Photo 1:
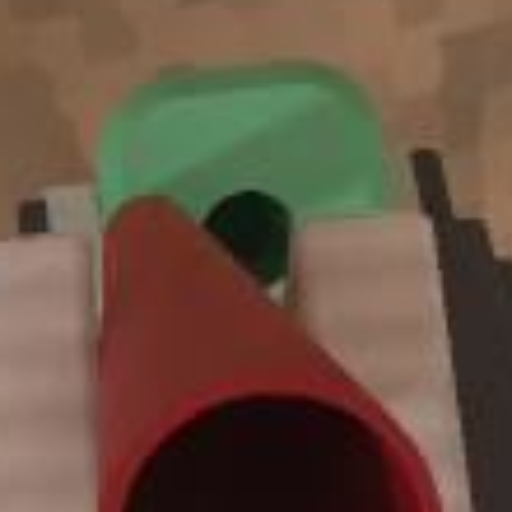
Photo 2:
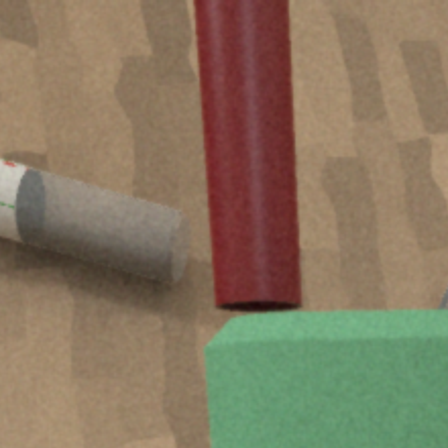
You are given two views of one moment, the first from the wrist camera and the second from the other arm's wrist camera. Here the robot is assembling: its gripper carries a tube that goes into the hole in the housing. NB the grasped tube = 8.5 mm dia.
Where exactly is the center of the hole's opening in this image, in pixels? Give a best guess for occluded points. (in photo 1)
[249, 241]
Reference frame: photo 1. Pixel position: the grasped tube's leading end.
[150, 241]
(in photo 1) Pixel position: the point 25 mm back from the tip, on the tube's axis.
[158, 260]
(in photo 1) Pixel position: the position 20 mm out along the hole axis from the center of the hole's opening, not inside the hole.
[269, 256]
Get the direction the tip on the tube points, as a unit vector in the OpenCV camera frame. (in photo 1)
[-0.08, -0.20, 0.98]
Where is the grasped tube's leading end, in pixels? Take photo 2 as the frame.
[259, 306]
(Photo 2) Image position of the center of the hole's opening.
[354, 330]
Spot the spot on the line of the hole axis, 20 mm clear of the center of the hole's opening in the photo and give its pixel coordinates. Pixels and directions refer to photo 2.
[347, 101]
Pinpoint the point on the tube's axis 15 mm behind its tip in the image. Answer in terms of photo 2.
[249, 137]
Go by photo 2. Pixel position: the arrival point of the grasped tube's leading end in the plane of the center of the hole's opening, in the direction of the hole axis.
[260, 333]
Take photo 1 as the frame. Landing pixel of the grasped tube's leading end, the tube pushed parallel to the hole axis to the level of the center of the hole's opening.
[149, 239]
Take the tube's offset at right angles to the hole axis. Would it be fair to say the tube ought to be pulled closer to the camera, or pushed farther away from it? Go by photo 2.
pulled
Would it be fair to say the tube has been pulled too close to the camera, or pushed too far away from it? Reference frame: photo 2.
pushed
